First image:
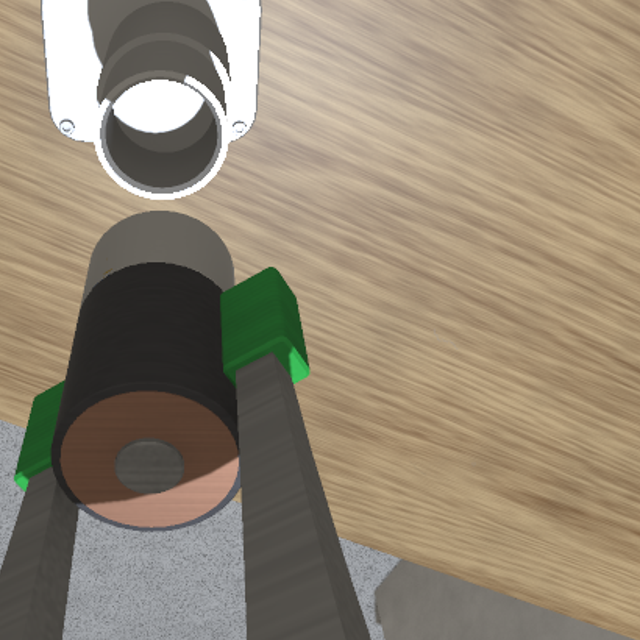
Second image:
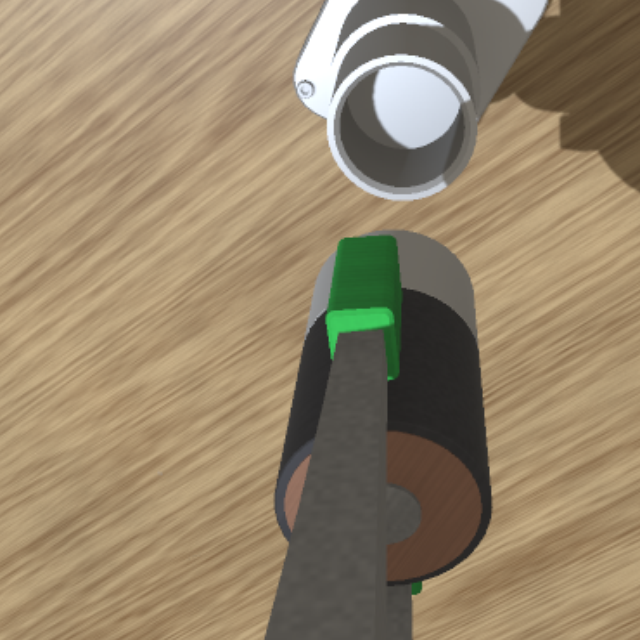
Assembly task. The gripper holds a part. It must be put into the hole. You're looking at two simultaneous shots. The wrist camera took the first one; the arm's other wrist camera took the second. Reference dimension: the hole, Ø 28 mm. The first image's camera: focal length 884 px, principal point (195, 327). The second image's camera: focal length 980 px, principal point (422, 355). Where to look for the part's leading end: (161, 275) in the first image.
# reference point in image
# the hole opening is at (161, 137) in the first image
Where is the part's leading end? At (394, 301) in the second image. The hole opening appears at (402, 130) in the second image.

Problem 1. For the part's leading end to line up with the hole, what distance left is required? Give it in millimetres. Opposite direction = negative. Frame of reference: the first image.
2.2
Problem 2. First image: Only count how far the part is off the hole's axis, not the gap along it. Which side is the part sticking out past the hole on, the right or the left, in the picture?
right
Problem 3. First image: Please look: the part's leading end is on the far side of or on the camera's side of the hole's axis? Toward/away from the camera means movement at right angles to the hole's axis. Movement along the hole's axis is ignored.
Camera's side
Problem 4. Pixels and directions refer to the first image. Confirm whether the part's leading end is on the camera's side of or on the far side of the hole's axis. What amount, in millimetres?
Camera's side, 1.5 mm
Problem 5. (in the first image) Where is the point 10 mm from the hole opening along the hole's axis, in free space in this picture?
(160, 152)
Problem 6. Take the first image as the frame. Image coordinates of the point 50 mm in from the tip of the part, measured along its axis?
(149, 463)
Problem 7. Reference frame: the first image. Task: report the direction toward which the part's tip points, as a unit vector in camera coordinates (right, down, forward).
[0.00, -0.54, 0.84]
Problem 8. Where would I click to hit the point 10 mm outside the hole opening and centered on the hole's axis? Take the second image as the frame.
(401, 147)
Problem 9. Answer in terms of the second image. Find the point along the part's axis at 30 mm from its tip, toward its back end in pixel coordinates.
(388, 411)
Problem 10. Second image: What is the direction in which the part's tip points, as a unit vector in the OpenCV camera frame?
[0.00, -0.54, 0.84]
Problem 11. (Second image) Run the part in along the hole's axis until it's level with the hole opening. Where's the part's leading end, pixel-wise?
(402, 142)
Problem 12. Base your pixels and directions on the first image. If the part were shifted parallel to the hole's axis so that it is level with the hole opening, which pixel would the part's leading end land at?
(170, 132)
